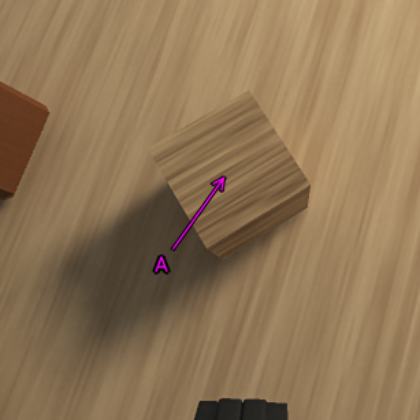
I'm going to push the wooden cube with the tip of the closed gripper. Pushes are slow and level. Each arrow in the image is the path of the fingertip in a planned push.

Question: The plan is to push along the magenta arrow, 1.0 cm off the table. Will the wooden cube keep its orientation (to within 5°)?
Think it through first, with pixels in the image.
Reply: The push goes from (173, 248) to (223, 178).
In the image, it goes mostly up.
The center of mass is at (235, 180). Projected to the push's height, it's at (238, 188).
The push's line passes left of the center of mass.
Pushing up, left of the center of mass, turns it clockwise.
Answer: No.
